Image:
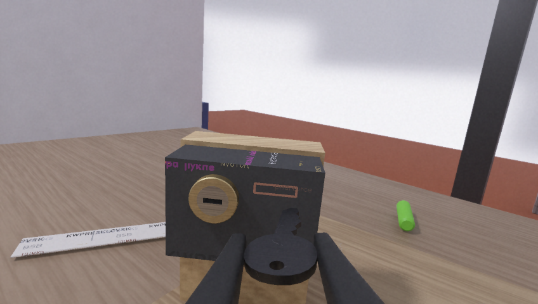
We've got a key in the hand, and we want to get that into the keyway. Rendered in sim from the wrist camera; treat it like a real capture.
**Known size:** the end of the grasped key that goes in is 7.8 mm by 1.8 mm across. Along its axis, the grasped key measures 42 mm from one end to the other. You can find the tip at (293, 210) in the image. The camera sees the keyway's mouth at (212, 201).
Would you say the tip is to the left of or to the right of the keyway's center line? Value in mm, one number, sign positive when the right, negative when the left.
32
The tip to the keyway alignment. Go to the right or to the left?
left
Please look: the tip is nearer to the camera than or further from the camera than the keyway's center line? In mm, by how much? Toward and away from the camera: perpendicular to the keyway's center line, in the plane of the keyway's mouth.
nearer, 11 mm
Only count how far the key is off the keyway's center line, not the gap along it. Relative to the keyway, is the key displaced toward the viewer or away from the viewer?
Toward the viewer
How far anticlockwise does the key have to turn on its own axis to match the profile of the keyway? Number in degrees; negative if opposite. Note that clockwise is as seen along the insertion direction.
-5.5
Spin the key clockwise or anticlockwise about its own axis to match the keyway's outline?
clockwise
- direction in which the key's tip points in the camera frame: [0.20, -0.23, 0.95]
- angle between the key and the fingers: 11.0°
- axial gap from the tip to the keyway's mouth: 10 mm
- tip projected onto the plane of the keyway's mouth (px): (293, 200)
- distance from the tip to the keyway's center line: 34 mm
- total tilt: 7.5°
